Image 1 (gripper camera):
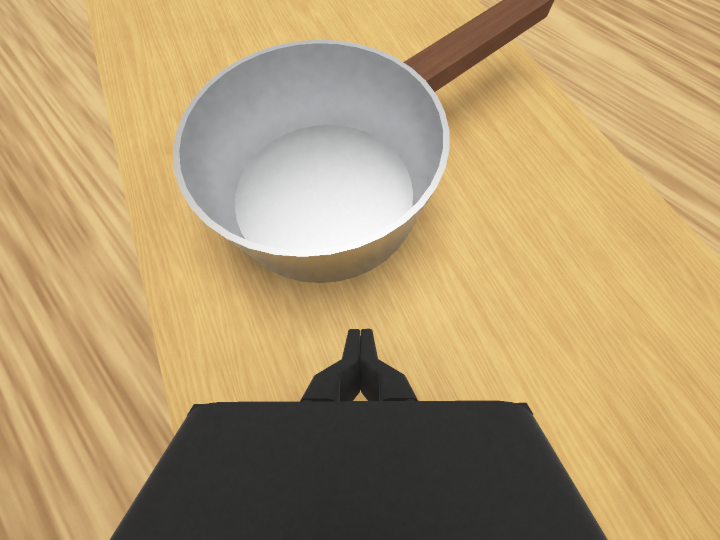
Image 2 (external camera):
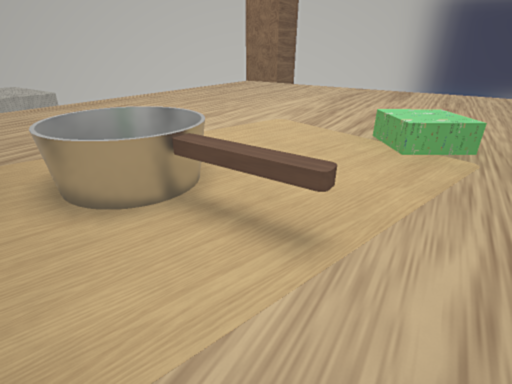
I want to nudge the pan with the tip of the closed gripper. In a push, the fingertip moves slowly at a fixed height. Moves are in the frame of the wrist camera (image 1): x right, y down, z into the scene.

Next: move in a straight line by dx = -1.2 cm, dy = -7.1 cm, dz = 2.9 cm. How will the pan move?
It slides along with almost no turn.

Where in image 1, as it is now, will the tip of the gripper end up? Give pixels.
[339, 212]

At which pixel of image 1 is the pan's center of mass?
[330, 169]

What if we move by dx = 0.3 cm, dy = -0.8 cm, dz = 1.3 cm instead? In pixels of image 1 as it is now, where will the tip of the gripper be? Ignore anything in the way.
[366, 325]

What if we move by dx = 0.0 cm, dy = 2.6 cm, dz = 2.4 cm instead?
[360, 382]
